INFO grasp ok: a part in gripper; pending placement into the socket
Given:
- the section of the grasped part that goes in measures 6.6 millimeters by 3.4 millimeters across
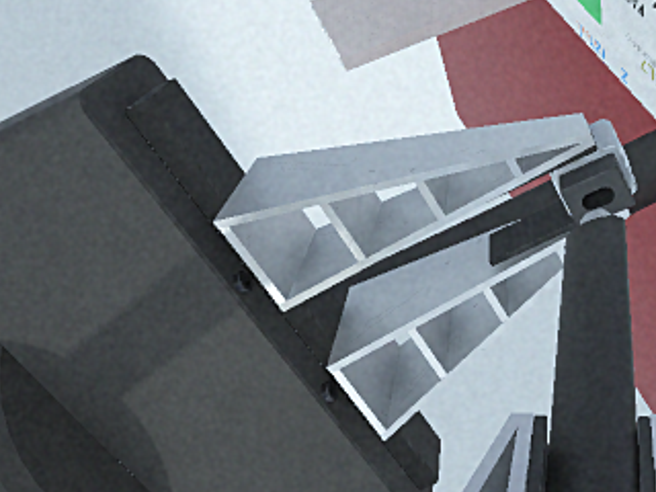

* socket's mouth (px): (598, 198)
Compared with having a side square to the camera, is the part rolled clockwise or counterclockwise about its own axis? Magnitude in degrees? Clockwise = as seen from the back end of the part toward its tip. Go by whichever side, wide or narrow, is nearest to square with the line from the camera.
25 degrees counterclockwise
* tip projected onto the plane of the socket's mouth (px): (590, 191)
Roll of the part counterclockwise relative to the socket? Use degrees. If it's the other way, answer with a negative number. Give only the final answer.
1
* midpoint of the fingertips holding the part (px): (592, 450)
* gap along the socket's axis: 9.9 mm
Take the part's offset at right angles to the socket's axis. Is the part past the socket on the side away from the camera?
No
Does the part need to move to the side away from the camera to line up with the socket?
Yes
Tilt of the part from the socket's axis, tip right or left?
right
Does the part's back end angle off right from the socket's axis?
no
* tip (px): (595, 214)
